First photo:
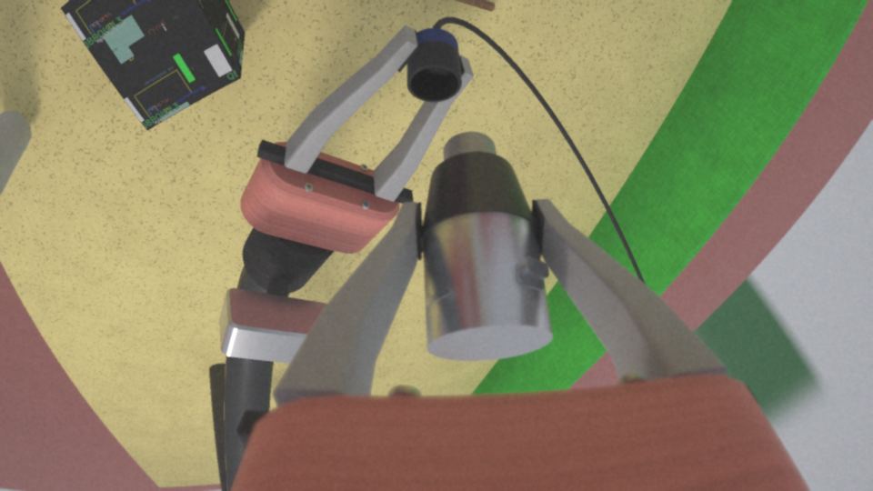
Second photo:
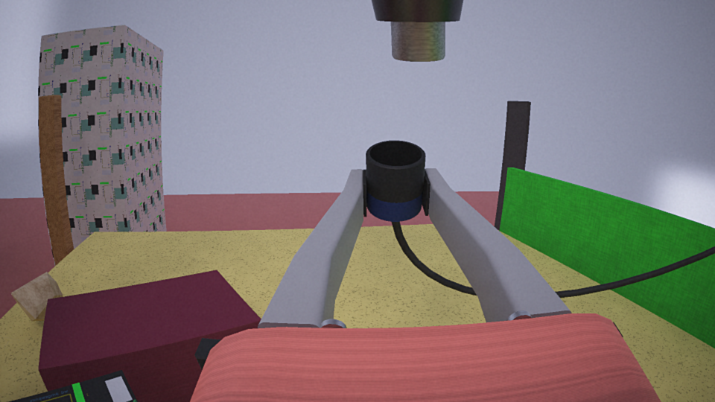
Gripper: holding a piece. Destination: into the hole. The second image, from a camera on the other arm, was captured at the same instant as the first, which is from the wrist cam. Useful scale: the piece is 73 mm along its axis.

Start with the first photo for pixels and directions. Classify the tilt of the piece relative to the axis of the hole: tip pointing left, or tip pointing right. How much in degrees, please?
1° left

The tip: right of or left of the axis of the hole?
Right

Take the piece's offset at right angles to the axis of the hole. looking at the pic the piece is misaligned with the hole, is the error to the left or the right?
to the right

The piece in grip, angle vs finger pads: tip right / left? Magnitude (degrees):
2° left

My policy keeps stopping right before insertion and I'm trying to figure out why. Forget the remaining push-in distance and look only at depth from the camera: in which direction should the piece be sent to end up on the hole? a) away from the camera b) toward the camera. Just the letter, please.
a

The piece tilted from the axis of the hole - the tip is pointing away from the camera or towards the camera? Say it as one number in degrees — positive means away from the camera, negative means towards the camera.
4

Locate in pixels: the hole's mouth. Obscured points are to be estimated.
(434, 84)

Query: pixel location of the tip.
(469, 148)

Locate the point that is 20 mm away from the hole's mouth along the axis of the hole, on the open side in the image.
(435, 121)

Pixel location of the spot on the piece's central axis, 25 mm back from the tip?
(475, 205)

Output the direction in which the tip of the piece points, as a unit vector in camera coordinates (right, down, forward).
[-0.05, -0.88, 0.48]

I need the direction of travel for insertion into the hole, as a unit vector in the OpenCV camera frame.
[-0.03, -0.91, 0.41]

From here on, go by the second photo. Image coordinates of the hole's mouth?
(395, 153)

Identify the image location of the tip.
(418, 57)

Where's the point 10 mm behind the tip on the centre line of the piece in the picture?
(418, 30)

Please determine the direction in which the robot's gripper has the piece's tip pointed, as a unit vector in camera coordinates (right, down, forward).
[0.06, 0.85, 0.52]

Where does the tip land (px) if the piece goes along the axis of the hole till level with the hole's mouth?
(415, 143)

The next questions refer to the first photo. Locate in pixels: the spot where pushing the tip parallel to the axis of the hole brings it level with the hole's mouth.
(462, 81)

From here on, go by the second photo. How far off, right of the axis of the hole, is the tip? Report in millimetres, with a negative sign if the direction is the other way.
7.3

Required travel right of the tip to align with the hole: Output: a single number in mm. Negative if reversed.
-7.3
